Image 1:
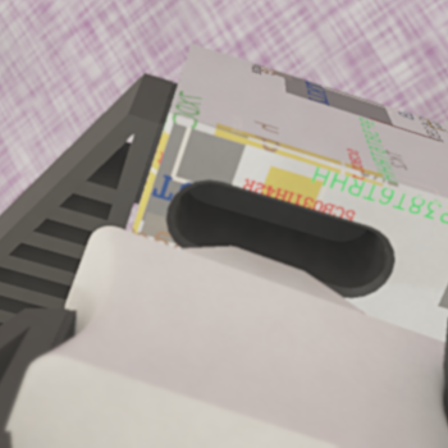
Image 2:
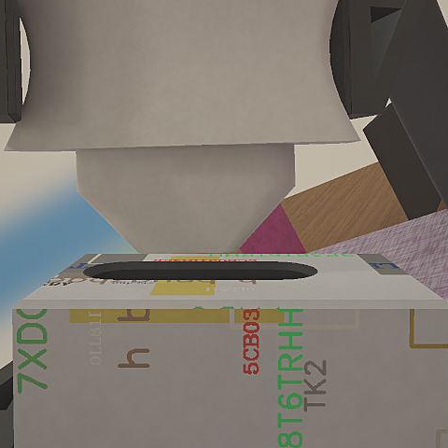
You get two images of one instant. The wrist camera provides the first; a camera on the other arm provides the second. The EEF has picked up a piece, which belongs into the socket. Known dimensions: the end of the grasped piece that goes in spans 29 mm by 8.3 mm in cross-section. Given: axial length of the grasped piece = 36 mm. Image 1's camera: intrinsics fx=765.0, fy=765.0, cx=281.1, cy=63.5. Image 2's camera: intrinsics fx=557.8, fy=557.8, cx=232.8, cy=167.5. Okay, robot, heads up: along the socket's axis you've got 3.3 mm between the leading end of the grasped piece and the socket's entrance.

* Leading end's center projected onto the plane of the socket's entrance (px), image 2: [187, 275]
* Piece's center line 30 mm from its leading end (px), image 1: [260, 437]
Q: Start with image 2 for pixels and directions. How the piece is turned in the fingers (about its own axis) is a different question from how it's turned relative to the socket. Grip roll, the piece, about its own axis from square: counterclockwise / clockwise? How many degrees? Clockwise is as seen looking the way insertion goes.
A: Clockwise, 20°
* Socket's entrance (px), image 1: [282, 240]
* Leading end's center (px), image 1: [264, 271]
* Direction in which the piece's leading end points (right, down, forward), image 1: [-0.01, -0.27, 0.96]
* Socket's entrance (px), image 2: [200, 269]
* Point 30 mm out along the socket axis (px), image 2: [200, 53]
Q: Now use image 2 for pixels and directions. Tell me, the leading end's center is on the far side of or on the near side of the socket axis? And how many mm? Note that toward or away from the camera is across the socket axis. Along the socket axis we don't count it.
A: Near side, 3.2 mm
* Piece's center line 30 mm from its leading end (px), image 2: [181, 24]
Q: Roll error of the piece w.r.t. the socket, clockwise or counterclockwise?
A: Clockwise
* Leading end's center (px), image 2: [187, 250]
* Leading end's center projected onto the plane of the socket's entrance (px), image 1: [263, 258]
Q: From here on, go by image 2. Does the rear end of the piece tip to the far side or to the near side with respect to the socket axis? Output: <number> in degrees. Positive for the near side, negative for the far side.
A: -1
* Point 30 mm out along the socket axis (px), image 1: [291, 396]
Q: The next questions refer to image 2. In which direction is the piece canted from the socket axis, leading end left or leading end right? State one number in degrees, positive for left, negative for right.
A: -1
